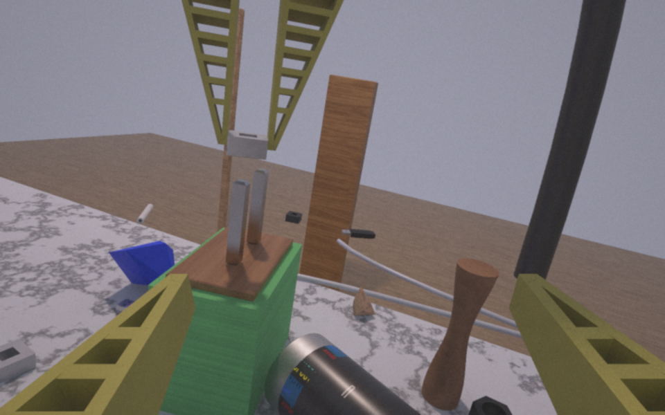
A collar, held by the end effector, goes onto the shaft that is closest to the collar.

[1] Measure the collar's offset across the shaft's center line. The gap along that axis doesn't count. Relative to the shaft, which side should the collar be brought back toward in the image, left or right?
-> Left
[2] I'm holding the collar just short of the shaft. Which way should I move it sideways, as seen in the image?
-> Left.
